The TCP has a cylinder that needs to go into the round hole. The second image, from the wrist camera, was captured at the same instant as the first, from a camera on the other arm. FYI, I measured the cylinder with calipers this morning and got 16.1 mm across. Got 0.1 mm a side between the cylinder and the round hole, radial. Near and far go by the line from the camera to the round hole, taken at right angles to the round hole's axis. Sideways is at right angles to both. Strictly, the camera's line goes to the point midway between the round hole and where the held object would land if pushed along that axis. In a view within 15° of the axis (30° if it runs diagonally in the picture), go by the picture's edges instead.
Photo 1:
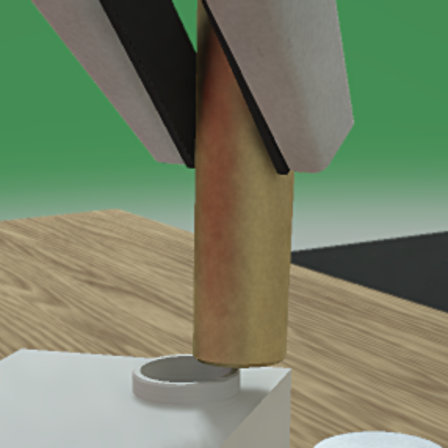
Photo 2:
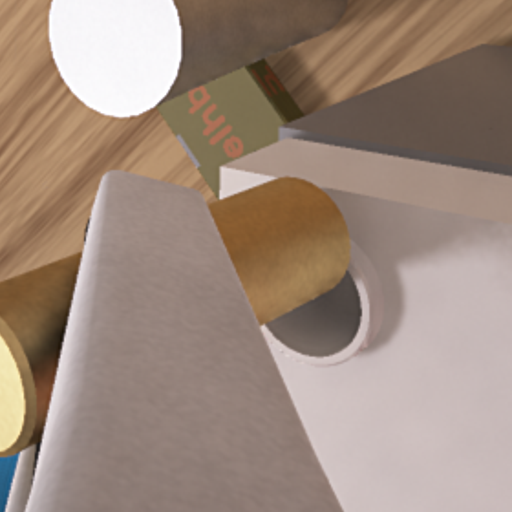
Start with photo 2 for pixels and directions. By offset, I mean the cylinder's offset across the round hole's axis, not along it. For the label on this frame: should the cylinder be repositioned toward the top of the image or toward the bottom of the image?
Bottom
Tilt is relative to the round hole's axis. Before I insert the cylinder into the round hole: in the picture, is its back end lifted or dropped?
Lifted
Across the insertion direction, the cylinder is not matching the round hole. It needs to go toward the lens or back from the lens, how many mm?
Back from the lens, 6.5 mm.
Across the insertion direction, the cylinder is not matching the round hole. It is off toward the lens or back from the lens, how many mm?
Toward the lens, 6.5 mm.
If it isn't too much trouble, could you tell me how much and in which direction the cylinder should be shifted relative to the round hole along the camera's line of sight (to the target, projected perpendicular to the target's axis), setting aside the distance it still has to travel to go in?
6.5 mm away from the camera
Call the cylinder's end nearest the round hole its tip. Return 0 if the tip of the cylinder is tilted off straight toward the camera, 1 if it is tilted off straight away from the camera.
0
